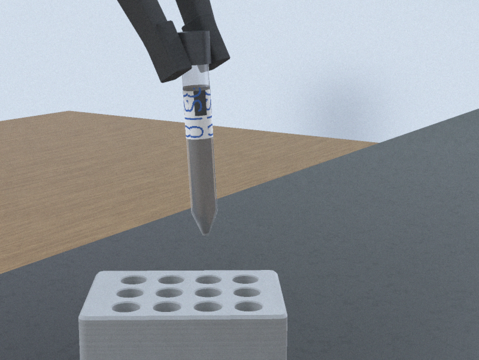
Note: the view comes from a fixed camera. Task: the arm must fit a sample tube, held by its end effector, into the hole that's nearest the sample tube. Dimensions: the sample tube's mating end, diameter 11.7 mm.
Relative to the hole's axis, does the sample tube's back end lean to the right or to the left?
Left
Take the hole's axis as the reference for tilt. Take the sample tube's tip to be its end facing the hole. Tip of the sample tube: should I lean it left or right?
Left.
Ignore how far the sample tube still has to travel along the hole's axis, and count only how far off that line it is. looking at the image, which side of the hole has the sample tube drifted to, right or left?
left
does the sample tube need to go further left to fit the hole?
no
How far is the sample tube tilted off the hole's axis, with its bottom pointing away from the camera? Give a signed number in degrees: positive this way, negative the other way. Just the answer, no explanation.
0
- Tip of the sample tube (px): [205, 234]
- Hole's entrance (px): [207, 306]
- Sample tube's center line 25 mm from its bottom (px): [202, 179]
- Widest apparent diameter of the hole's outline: 28 px
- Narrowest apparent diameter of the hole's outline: 10 px
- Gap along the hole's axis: 33.8 mm
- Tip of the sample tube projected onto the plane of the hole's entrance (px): [206, 306]
